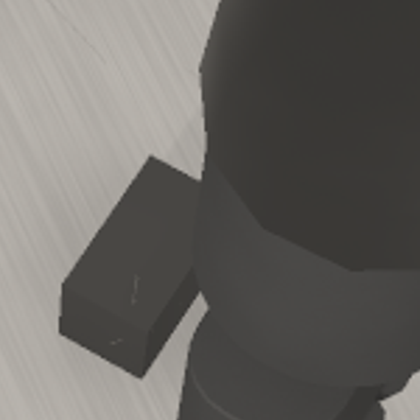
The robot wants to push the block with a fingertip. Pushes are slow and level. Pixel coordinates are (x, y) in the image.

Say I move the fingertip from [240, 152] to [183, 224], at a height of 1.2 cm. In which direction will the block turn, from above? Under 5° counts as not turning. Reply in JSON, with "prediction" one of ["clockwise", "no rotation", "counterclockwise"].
{"prediction": "no rotation"}
